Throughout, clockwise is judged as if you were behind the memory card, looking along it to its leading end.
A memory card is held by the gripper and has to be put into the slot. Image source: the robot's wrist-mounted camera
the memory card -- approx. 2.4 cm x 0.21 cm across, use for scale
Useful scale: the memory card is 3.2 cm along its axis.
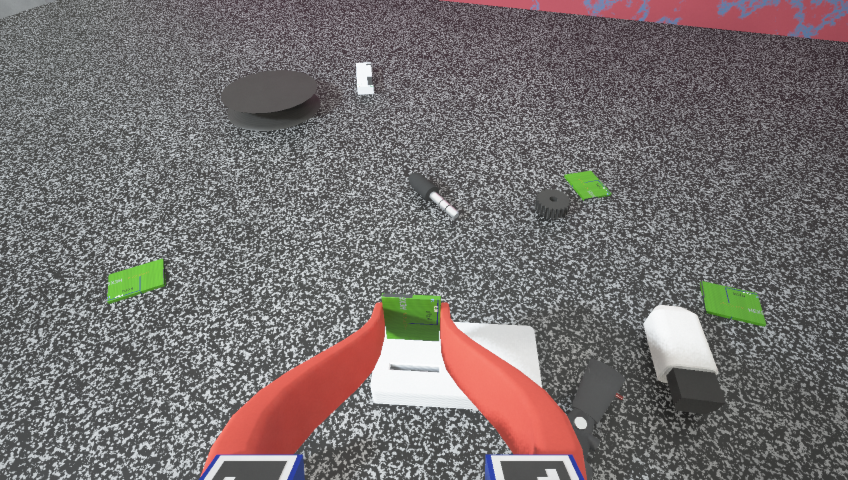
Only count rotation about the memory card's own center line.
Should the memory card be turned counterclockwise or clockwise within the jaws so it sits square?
counterclockwise
